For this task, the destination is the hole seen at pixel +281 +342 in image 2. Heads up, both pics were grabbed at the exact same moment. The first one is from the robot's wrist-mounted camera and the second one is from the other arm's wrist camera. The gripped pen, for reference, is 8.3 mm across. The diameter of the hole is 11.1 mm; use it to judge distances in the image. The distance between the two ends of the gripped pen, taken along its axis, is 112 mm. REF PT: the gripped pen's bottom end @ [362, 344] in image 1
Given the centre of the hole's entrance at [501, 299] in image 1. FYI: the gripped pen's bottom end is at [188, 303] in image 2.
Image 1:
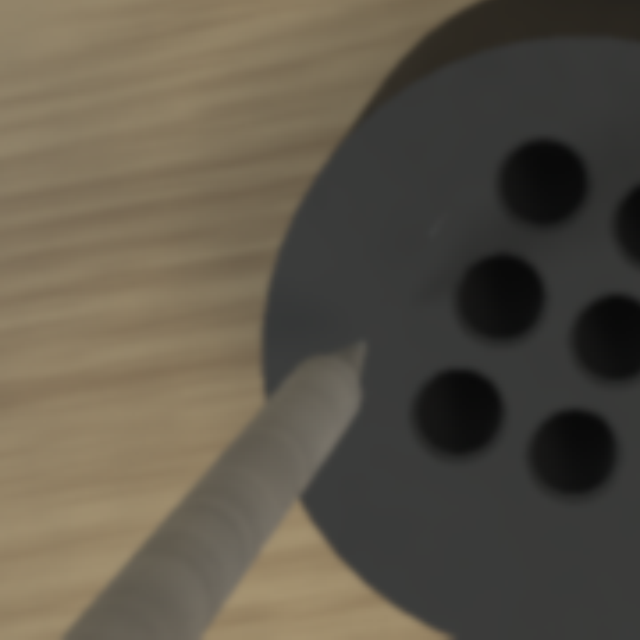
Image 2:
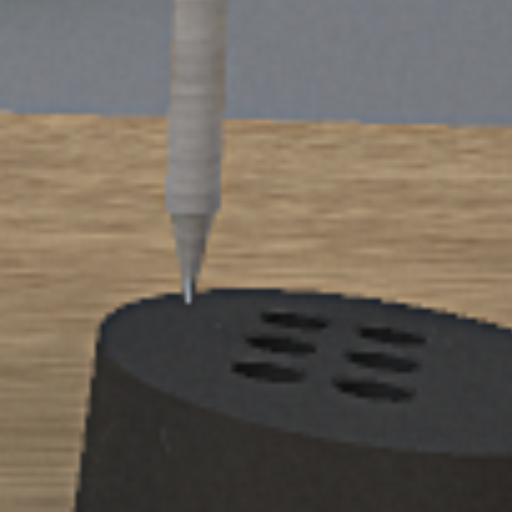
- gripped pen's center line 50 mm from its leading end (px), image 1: [194, 560]
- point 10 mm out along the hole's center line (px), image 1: [494, 334]
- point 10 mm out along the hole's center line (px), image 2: [292, 284]
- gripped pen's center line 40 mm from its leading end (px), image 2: [199, 51]
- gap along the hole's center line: 6.3 mm
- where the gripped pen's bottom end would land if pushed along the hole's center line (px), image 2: [182, 340]
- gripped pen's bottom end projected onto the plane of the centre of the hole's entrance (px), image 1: [371, 322]

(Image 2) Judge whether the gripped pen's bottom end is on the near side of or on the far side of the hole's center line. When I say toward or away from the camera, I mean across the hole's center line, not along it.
near side

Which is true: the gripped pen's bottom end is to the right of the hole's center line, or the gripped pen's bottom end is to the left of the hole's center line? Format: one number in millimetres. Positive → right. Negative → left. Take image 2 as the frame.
-15.3

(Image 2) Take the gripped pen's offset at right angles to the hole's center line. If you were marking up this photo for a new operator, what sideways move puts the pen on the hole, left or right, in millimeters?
Right, 15.3 mm

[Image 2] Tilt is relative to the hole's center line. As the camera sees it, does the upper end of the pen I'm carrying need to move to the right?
Yes

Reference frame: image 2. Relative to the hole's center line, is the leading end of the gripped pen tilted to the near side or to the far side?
near side

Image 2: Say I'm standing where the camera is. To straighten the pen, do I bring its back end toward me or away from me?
Toward

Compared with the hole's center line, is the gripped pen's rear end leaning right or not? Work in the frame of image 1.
no

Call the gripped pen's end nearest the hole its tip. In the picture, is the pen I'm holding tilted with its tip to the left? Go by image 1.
No

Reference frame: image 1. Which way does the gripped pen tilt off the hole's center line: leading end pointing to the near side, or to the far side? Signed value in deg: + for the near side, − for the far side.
-3.3

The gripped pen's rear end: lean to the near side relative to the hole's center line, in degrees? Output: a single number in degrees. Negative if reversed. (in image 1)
+3.3
